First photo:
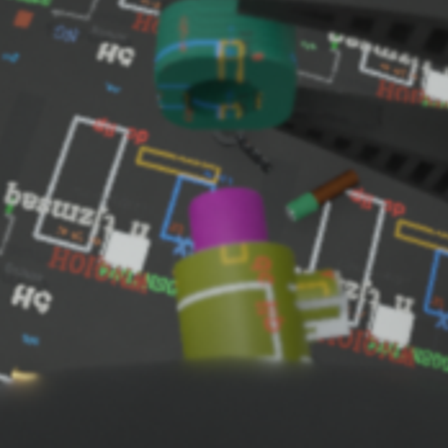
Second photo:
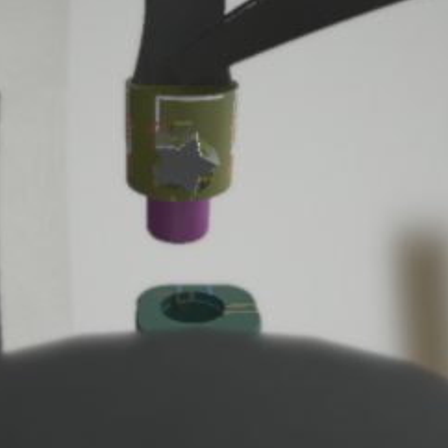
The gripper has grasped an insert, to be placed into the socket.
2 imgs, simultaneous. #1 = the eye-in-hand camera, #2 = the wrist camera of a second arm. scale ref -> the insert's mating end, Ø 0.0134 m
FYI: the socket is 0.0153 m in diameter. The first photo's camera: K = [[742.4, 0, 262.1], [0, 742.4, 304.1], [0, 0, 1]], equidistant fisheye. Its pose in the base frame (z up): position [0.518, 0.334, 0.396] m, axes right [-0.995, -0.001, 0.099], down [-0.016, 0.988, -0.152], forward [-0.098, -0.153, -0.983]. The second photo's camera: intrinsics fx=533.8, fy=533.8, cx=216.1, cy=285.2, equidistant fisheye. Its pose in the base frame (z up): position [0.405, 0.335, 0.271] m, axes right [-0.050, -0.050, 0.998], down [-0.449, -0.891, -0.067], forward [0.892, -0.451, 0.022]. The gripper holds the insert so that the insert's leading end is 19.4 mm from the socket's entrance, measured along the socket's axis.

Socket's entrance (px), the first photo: [222, 99]
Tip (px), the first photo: [225, 202]
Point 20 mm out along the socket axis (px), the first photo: [220, 197]
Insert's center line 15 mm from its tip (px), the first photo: [236, 280]
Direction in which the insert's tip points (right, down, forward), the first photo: [-0.14, -0.96, 0.23]
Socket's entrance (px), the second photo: [192, 306]
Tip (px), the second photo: [177, 229]
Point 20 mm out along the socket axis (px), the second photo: [194, 225]
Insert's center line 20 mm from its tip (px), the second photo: [179, 140]
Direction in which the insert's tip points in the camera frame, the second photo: [-0.06, 0.82, 0.56]
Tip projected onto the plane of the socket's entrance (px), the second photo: [177, 308]
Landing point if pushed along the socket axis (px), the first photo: [226, 109]

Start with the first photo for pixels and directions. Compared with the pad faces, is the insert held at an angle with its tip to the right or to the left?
Left

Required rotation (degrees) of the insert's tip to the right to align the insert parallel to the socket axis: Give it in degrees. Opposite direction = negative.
8

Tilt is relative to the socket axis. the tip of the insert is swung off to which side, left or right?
left

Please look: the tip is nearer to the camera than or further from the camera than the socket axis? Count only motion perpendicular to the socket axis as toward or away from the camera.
Further
